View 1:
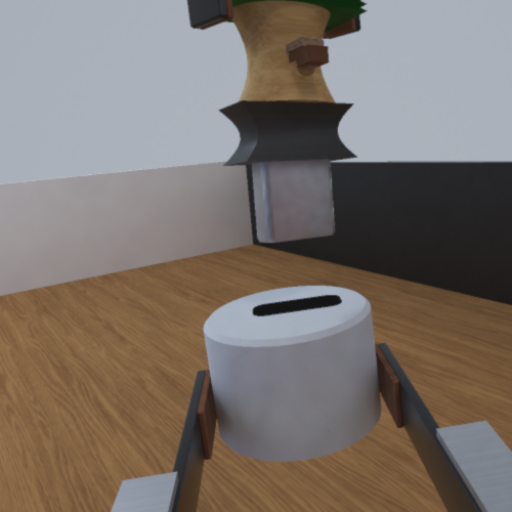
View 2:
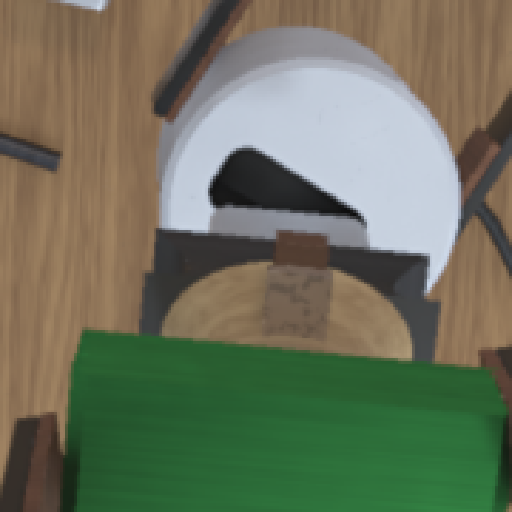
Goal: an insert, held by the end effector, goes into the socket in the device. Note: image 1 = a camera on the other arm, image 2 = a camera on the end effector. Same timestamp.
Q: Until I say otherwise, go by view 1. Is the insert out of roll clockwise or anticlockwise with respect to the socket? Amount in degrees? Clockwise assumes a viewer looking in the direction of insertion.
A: Anticlockwise, 27°
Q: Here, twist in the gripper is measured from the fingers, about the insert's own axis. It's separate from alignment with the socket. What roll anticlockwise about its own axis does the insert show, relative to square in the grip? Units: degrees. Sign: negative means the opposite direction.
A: -13
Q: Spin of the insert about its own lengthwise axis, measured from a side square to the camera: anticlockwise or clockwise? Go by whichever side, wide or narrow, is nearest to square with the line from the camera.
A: Anticlockwise
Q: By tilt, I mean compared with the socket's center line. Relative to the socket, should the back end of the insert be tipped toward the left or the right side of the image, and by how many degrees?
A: Toward the left side, 3 degrees
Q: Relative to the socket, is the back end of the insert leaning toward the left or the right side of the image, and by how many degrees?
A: Toward the right side, 3 degrees
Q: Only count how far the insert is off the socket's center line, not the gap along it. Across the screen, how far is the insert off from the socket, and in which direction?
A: 3 mm to the right
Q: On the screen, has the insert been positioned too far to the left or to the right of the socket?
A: It has been positioned too far to the right.
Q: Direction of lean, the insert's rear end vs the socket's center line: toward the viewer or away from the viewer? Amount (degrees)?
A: Away, 6°
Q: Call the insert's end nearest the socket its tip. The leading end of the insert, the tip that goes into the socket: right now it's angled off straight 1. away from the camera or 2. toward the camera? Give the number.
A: 2
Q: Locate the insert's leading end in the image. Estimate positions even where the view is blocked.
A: [297, 238]
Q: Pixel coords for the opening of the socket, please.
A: [297, 305]
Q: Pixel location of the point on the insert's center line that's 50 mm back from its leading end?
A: [286, 97]
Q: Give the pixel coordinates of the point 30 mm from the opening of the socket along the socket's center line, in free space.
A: [286, 224]
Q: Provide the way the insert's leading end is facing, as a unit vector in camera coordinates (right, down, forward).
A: [0.07, 1.00, 0.05]
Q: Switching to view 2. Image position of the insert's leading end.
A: [287, 239]
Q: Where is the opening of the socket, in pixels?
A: [288, 210]
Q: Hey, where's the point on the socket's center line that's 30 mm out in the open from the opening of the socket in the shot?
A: [304, 257]
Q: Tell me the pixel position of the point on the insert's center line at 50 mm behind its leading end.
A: [286, 355]
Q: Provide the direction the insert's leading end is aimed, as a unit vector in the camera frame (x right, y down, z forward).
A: [0.00, -0.17, 0.99]
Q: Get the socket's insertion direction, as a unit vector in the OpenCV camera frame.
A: [-0.10, -0.12, 0.99]
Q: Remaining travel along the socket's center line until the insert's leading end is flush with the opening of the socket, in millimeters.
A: 25 mm
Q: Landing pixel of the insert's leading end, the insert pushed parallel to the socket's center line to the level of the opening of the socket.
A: [275, 202]
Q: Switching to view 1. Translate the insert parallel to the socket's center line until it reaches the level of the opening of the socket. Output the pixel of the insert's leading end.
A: [305, 304]
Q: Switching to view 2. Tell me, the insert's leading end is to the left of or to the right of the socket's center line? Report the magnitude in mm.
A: Left, 2 mm
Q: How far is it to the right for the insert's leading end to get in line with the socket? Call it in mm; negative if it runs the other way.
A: 2
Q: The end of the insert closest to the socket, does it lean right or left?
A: It leans right.
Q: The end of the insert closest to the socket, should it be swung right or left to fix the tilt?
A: It should be swung left.
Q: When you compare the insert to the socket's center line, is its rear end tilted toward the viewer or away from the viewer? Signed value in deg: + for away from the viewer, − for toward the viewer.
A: 1
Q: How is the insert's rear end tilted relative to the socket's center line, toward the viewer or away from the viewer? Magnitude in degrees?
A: Away, 1°
